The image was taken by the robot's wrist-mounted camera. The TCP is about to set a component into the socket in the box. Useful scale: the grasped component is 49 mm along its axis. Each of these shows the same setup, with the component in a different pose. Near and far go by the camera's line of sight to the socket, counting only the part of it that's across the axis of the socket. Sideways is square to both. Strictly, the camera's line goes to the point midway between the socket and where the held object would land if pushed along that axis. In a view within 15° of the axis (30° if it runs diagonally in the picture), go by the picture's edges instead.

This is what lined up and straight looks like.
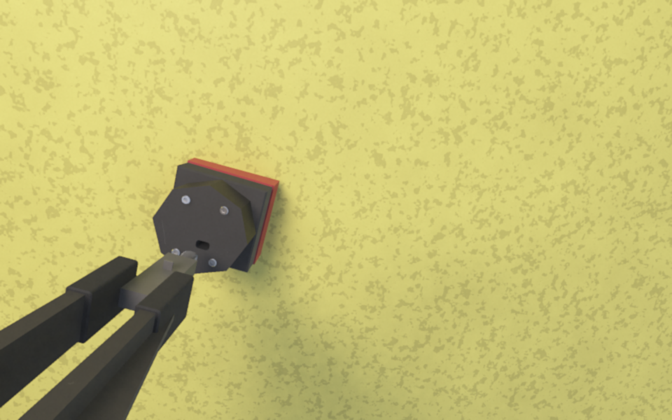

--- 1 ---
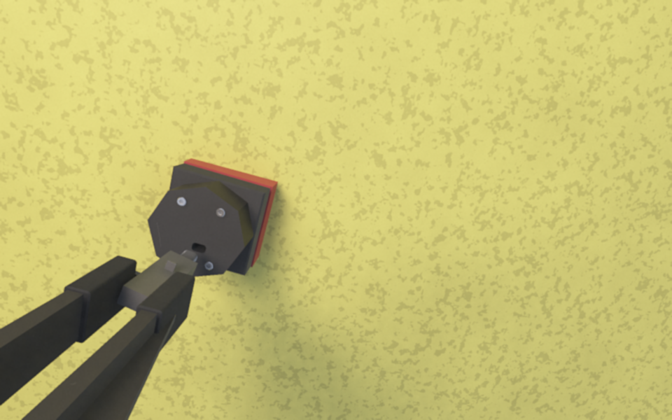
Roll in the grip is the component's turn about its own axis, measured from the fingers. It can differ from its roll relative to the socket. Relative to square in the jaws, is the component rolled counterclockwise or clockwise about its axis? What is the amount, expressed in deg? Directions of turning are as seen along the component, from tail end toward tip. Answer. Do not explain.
11° clockwise
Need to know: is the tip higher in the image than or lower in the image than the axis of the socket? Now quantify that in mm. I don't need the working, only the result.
0.0 mm
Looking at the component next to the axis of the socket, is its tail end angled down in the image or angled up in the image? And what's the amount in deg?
0°
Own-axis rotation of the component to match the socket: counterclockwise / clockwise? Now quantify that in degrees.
11° counterclockwise
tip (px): [192, 254]
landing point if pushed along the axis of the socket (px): [199, 248]
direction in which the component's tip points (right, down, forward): [0.02, -0.24, 0.97]

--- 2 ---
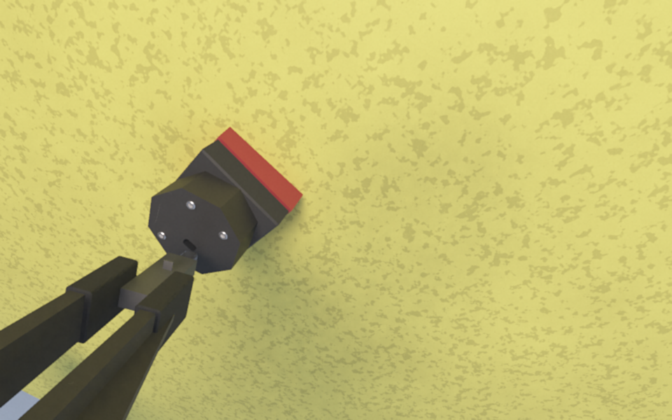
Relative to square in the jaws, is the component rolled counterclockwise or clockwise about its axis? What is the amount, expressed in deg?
0°
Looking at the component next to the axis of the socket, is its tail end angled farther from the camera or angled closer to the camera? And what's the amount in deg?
21° closer
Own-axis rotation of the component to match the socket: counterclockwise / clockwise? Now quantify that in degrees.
32° clockwise
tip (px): [192, 254]
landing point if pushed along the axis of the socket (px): [195, 250]
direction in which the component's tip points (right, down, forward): [0.02, -0.24, 0.97]

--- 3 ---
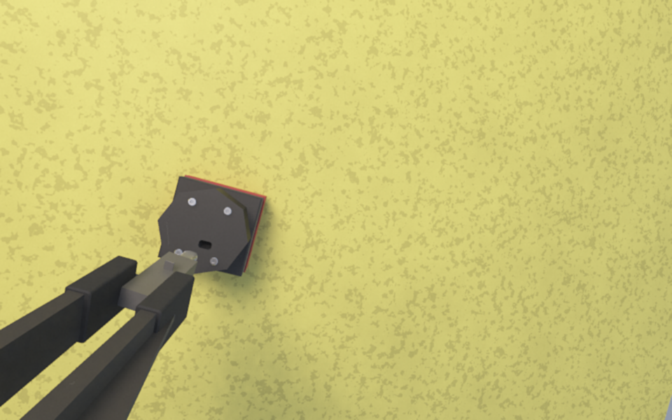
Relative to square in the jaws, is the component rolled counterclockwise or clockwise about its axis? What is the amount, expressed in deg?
4° clockwise
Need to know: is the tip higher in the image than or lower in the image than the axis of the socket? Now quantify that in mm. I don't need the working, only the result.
0.1 mm higher
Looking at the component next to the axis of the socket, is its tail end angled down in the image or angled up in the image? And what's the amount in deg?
10° down
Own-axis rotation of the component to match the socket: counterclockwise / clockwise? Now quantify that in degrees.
4° counterclockwise
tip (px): [192, 254]
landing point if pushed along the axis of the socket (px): [205, 244]
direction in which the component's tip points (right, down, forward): [0.02, -0.24, 0.97]

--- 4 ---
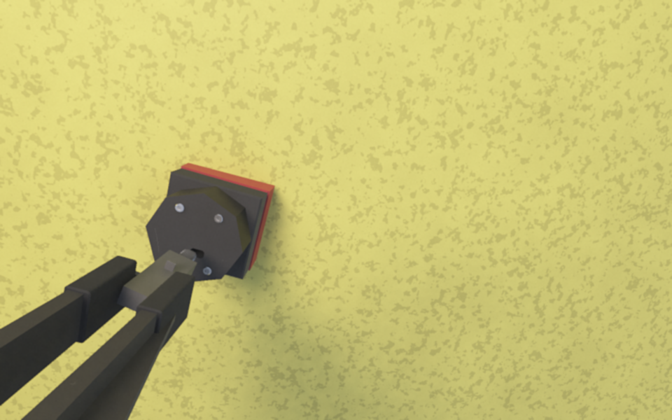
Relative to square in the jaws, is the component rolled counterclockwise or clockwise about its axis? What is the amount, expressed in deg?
11° clockwise
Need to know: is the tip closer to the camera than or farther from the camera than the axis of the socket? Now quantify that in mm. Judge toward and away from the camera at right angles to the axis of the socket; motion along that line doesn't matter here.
3.4 mm closer
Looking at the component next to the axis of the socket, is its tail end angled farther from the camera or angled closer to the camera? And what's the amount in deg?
0°
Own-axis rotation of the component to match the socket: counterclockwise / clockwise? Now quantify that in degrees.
11° counterclockwise
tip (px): [191, 253]
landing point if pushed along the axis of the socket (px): [198, 246]
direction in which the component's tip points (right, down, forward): [0.00, -0.26, 0.97]

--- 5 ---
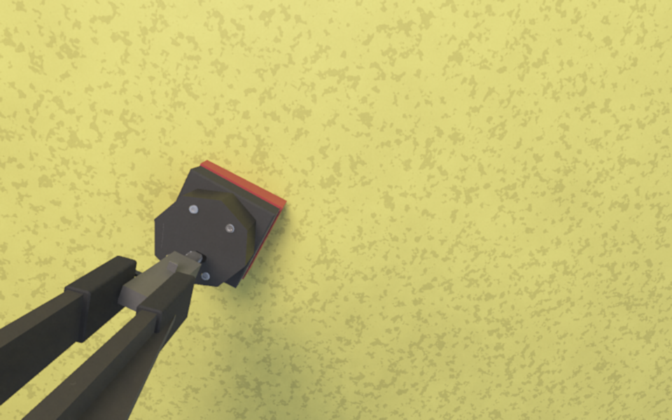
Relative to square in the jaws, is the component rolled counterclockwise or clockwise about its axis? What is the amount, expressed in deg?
10° clockwise
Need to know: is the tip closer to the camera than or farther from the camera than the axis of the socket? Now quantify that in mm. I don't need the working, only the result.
4.1 mm closer
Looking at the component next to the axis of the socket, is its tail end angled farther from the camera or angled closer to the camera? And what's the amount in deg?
2° farther
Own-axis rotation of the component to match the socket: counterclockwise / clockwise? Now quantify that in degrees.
3° clockwise
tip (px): [197, 255]
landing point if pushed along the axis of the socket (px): [202, 250]
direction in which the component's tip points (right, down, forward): [0.08, -0.23, 0.97]

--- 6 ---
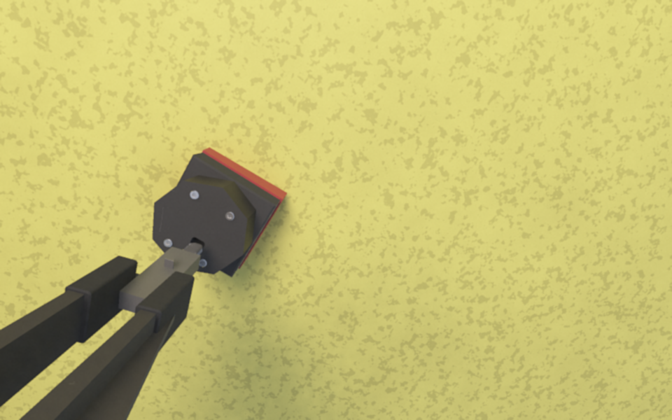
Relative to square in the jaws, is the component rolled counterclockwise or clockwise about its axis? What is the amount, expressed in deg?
0°
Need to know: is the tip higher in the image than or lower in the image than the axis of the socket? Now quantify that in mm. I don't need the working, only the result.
1.4 mm higher
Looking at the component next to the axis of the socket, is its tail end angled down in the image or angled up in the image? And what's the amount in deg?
7° down
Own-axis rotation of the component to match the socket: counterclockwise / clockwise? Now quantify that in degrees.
16° clockwise
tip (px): [197, 246]
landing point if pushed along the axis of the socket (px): [203, 240]
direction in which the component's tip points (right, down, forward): [0.10, -0.35, 0.93]

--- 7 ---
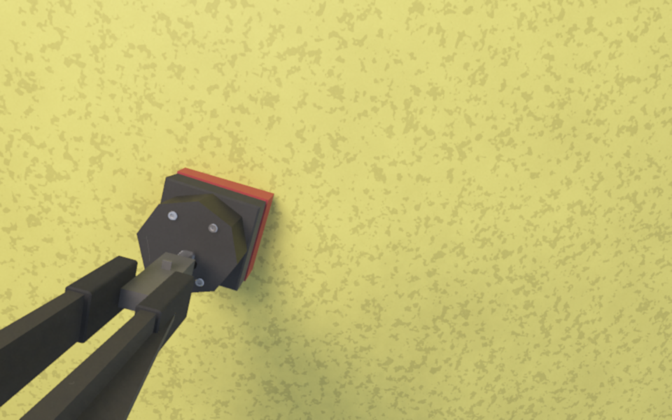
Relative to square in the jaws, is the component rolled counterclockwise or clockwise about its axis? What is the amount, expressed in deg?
0°
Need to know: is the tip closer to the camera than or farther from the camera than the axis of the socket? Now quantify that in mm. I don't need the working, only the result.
4.1 mm closer
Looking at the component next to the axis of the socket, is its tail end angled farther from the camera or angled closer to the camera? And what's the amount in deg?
1° closer
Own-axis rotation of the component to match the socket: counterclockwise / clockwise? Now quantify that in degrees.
2° clockwise
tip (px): [189, 253]
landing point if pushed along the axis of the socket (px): [189, 253]
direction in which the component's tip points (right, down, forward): [-0.02, -0.25, 0.97]
